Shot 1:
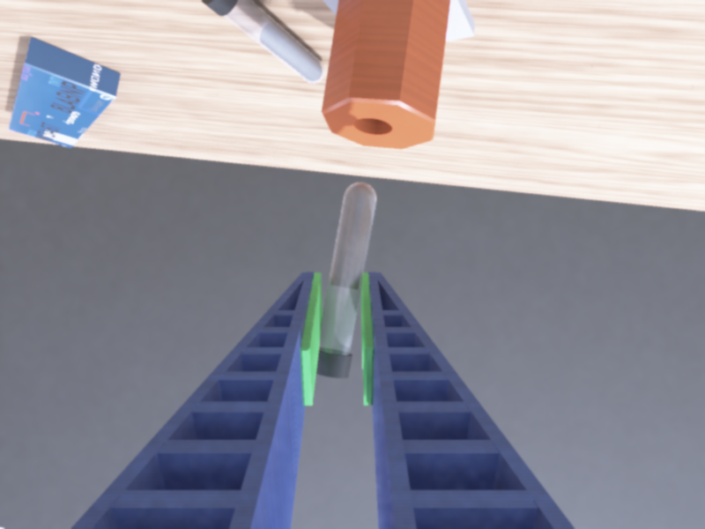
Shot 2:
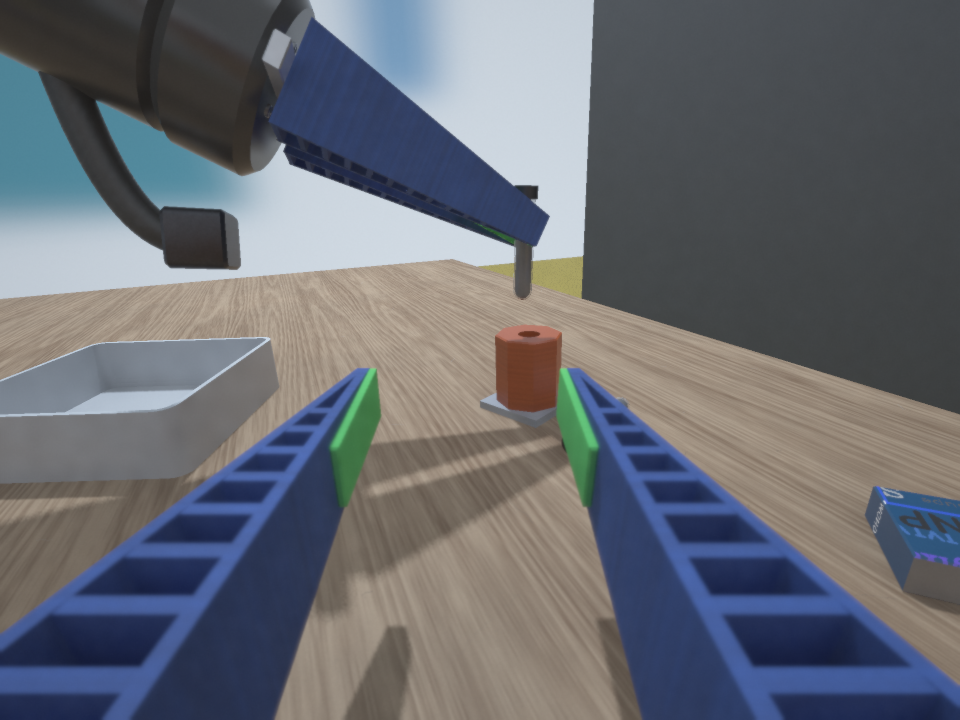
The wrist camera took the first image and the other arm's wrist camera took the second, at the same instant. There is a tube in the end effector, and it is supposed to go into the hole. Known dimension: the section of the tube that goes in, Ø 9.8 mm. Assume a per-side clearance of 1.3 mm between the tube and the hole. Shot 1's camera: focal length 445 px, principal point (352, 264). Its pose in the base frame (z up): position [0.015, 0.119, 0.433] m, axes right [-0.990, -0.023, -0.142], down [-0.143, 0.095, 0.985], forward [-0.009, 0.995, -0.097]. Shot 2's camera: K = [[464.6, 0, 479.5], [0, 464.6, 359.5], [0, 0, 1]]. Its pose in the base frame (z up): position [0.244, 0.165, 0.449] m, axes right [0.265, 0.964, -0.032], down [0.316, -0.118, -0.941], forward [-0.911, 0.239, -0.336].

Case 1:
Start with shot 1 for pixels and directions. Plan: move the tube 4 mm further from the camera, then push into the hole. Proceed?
Yes. It's already straight, so go ahead.
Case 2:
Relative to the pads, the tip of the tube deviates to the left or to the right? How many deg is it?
right, 10°
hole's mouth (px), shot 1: (372, 126)
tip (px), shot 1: (362, 183)
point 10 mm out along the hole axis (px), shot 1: (368, 157)
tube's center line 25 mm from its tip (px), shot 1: (348, 265)
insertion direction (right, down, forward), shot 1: [0.14, -0.99, 0.10]
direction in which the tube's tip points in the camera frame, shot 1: [0.18, -0.98, 0.07]
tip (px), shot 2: (522, 299)
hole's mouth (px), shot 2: (529, 334)
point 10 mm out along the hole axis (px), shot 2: (529, 316)
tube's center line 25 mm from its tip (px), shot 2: (523, 251)
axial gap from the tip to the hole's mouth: 20 mm
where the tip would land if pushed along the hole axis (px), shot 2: (522, 335)
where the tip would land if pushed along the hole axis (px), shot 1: (371, 120)
